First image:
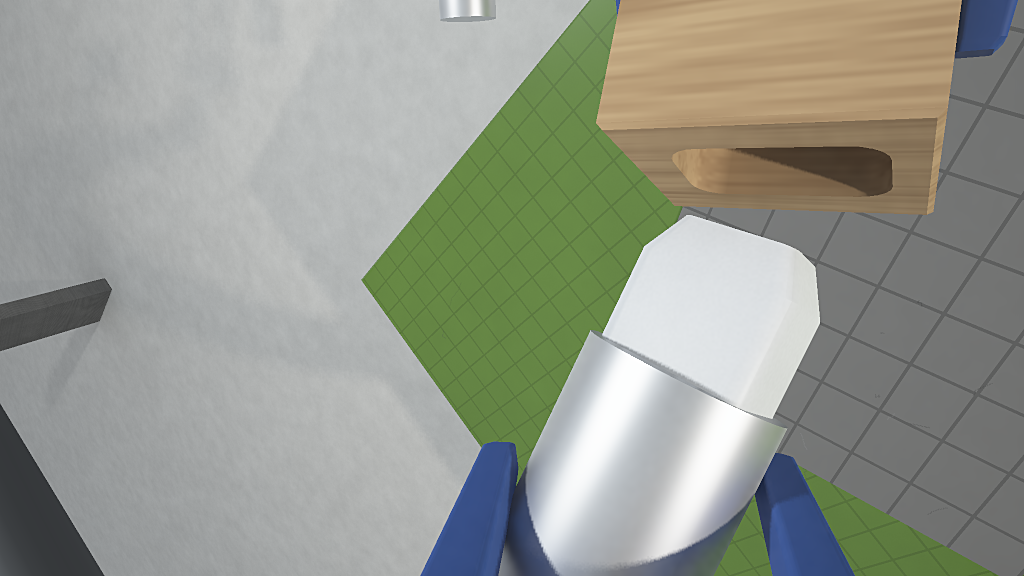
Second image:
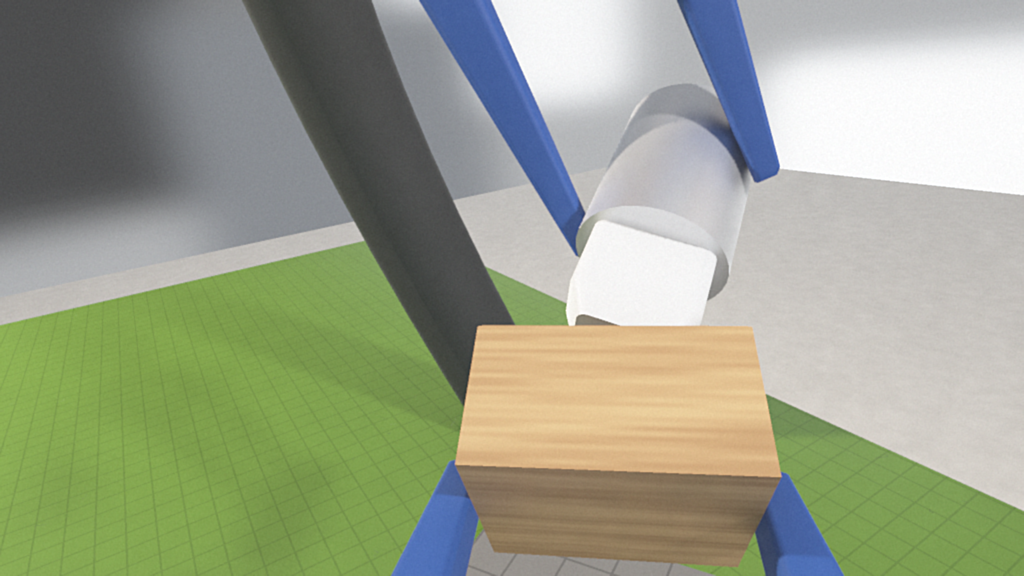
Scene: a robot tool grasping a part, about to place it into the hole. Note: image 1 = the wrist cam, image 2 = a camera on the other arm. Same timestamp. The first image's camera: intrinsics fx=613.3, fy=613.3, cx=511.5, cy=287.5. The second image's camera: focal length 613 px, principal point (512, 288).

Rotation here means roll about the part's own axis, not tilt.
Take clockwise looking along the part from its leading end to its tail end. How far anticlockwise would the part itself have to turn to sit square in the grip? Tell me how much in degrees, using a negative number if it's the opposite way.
32
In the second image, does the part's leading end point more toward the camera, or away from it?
toward
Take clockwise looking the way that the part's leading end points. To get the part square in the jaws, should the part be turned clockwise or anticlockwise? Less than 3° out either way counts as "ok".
clockwise
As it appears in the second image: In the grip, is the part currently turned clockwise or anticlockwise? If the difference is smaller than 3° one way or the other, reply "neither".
clockwise
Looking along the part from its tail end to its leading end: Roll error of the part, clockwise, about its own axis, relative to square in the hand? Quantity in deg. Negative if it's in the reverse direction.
-32
